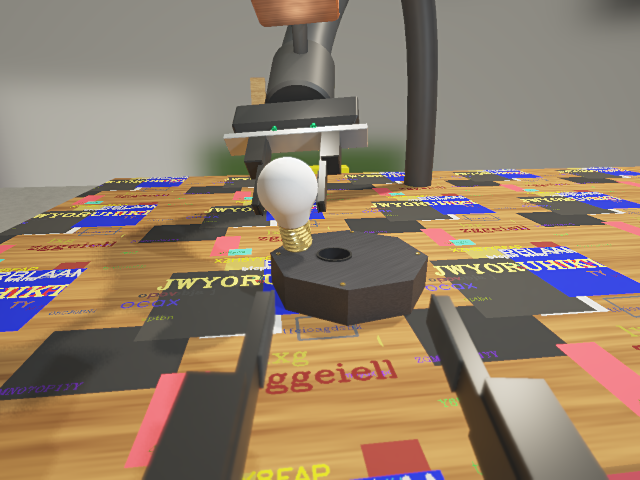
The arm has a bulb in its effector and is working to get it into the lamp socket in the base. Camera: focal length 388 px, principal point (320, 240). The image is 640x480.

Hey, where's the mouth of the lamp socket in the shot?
(334, 253)

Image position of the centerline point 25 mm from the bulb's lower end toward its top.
(293, 219)

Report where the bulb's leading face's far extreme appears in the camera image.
(297, 235)

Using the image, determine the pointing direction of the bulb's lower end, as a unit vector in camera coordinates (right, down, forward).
[0.11, 0.77, 0.63]

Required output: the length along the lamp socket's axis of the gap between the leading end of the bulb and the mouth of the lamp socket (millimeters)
8

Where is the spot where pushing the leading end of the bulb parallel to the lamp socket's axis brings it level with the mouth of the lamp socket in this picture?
(297, 252)

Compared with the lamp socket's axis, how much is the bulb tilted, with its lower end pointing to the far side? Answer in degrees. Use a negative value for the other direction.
+19.5

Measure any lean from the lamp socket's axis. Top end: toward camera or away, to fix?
away

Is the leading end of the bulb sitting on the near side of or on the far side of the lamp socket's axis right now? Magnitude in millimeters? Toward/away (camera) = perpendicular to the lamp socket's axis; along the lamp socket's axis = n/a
Can't tell exactly from this view: probably between 0 mm and 10 mm to the far side. I'd look again from closer, or from another side.

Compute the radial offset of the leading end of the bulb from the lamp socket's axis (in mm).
31
